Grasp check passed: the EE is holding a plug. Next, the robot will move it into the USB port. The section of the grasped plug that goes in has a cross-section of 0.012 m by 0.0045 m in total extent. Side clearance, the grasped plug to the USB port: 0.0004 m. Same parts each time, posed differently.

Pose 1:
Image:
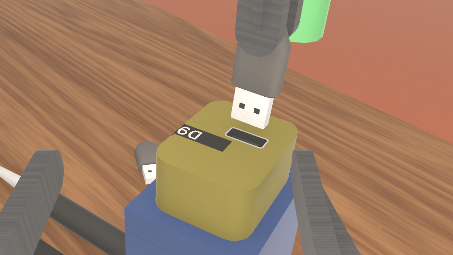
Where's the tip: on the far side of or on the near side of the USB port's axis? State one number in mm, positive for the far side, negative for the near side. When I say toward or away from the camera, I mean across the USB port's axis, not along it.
4.4

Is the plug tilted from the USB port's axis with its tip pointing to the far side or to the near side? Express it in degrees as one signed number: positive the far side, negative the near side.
-3

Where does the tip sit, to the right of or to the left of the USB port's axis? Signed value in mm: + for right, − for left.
0.1
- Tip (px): (249, 121)
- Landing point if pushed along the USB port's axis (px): (247, 130)

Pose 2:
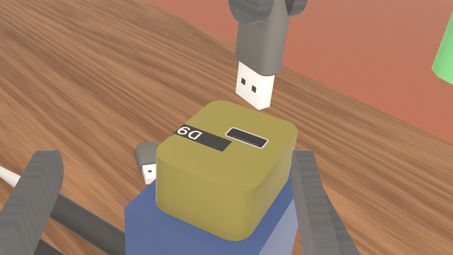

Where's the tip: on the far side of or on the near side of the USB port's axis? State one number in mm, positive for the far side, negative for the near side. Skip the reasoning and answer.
-0.1

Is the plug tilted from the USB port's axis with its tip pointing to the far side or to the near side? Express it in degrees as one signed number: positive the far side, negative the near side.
0

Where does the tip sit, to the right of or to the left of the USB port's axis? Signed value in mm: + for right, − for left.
0.1
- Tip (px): (252, 100)
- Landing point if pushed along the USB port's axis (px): (246, 137)

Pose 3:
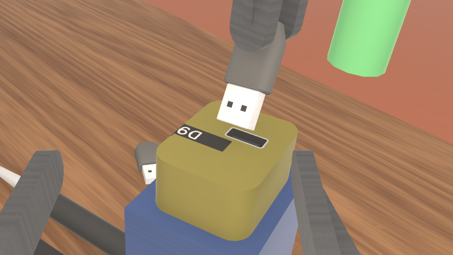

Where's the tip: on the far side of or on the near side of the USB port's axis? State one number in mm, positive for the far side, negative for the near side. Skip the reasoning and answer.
-3.8

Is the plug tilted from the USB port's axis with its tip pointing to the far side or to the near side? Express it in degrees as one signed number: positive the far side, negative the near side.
-32

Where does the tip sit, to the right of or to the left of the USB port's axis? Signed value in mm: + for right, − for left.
-4.2
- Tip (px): (234, 125)
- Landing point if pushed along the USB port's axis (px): (232, 142)

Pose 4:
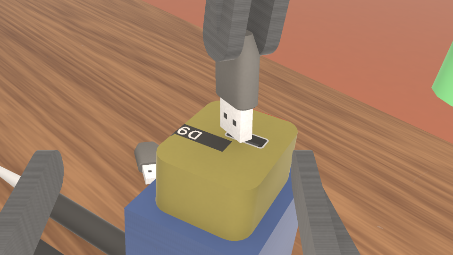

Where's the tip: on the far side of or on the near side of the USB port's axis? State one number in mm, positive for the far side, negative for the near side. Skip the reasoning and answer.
-3.1

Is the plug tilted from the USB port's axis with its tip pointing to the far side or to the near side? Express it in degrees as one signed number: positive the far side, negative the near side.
-2

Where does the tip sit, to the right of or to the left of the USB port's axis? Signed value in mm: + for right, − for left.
-3.7
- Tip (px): (235, 133)
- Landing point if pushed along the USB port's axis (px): (234, 141)

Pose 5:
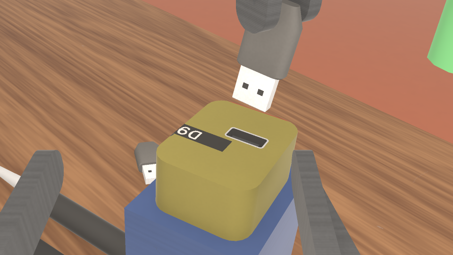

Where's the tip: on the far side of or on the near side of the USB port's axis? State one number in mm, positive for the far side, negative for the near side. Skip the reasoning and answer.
3.7

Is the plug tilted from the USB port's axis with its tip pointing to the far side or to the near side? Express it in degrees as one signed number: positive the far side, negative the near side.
-4
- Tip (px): (250, 102)
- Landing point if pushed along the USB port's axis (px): (247, 131)

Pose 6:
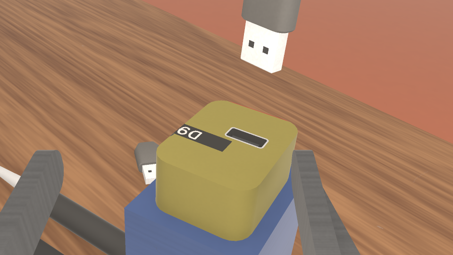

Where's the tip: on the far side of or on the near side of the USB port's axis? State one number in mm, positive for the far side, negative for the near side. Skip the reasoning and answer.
-4.7

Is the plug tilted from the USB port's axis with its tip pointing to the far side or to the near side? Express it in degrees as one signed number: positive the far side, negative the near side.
-4

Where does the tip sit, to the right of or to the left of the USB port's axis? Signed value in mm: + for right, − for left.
1.1
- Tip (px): (260, 64)
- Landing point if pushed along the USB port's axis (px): (248, 146)
